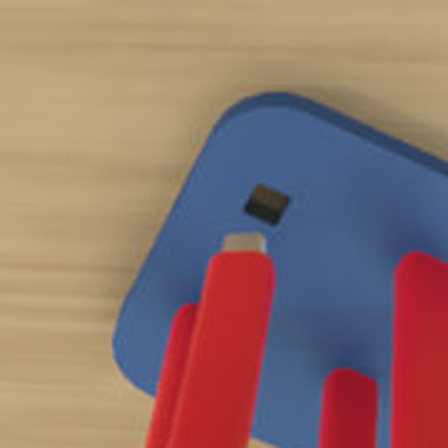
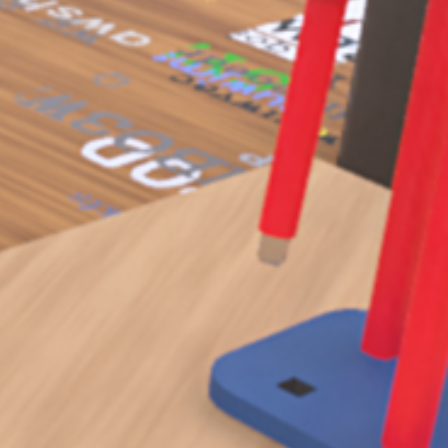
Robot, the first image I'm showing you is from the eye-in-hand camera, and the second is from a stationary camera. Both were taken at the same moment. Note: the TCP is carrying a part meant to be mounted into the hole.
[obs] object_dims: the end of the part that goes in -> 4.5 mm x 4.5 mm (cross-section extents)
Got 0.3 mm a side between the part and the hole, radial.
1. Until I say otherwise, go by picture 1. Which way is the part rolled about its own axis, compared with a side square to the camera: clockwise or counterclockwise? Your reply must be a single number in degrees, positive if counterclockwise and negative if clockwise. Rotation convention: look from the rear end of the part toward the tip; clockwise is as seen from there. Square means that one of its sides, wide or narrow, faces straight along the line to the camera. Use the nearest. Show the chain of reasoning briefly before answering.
Across its tip, its midline runs from (235, 243) to (261, 242)
Square to the camera, that would run from (235, 240) to (261, 245)
So it's rolled about 17° counterclockwise
Final answer: +17

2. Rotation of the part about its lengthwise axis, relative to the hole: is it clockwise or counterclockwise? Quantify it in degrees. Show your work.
Across its tip, its midline runs from (235, 243) to (261, 242)
Matched to the hole, that would run from (236, 237) to (260, 248)
So it's rolled about 32° counterclockwise
Final answer: Counterclockwise, 32°

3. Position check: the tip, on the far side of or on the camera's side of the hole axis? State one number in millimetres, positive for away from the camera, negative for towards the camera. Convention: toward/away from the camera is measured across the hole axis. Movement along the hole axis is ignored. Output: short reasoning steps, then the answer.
Picture 1: tip at (248, 243), hole at (266, 204)
Picture 2: tip at (270, 260), hole at (296, 387)
Let g be the gap along the axis, d the offset away from picture 1's camera, and s the offset to the right in picture 1
s ≈ -1.5 mm
In picture 1 it looks 4.8 mm out along the axis: 0.52 g + 0.85 d + 0.01 s = 4.8
In picture 2 it looks 19.4 mm out along the axis: 0.88 g - 0.14 d + 0.45 s = 19.4
Solving: g = 21.6 mm, d = -7.6 mm
Final answer: -7.6

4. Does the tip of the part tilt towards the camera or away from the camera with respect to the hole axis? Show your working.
If it were straight, the part would be seen about 33° from end-on
It's seen about 36° from end-on
Its rear end leans 36 - 33 = 3° away from the camera, so its tip points towards the camera
Final answer: Towards
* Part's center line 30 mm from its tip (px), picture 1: (216, 409)
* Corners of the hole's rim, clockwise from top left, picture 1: (257, 182), (292, 197), (276, 227), (241, 211)
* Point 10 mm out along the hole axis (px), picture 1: (260, 245)
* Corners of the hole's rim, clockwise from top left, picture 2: (274, 385), (294, 376), (318, 389), (298, 398)
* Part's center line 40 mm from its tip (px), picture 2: (321, 29)
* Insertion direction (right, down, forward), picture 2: [-0.09, 0.89, 0.46]
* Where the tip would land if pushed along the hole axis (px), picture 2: (250, 376)
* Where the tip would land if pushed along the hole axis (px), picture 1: (263, 154)
